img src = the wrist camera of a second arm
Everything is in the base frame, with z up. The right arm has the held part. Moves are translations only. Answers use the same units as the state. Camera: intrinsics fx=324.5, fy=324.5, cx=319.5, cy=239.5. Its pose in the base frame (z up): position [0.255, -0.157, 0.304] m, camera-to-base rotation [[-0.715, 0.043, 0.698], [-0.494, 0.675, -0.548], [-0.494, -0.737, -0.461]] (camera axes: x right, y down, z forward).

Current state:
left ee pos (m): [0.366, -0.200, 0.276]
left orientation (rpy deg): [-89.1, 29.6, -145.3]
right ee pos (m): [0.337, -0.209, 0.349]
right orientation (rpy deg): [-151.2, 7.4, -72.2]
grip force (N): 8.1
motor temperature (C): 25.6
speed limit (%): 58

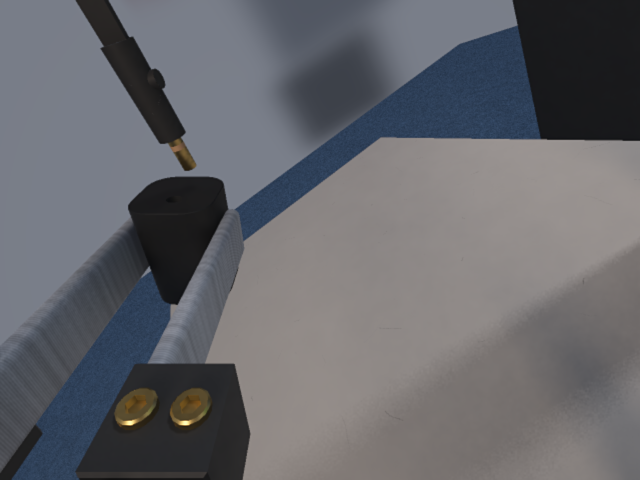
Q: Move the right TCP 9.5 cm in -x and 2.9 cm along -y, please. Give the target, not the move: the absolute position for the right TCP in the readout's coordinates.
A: [0.242, -0.238, 0.349]
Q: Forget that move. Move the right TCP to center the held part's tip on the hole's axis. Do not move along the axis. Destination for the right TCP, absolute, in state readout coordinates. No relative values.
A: [0.334, -0.199, 0.350]
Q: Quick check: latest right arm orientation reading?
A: [-151.2, 7.4, -72.2]
